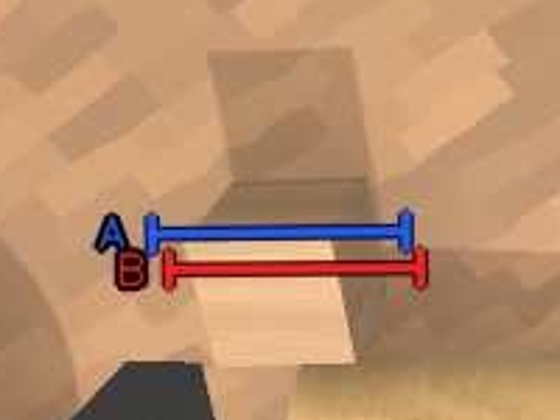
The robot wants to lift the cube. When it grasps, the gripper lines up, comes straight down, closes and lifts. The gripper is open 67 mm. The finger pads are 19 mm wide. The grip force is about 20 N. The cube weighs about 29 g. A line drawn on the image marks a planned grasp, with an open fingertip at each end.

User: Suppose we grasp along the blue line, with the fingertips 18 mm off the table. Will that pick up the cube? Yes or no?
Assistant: Yes
